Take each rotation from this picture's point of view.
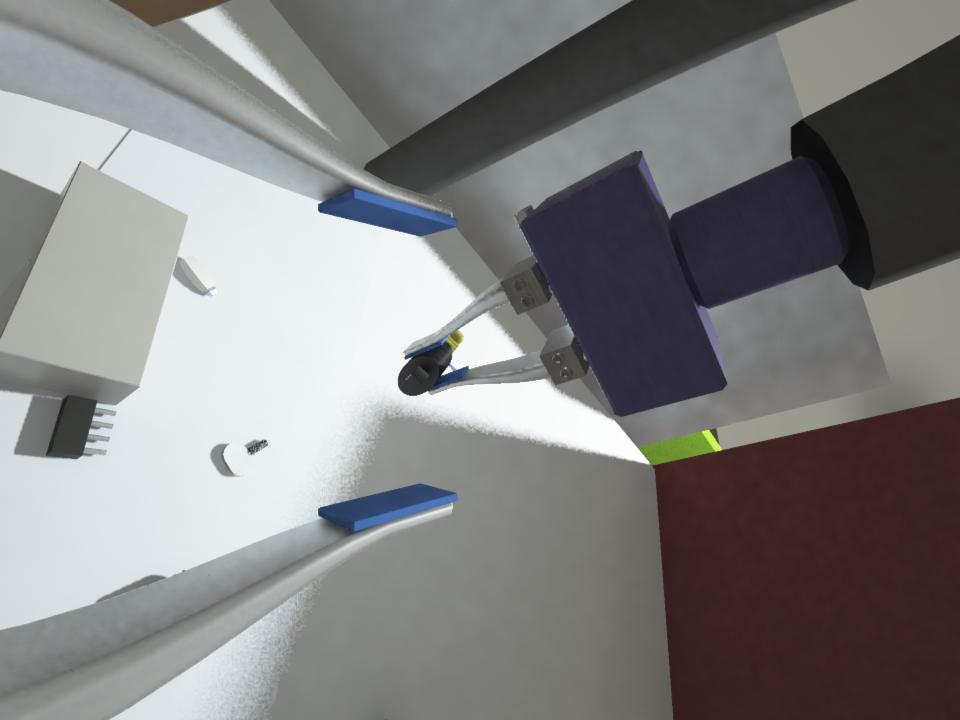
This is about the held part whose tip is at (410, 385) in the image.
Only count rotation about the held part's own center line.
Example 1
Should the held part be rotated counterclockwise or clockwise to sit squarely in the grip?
Clockwise
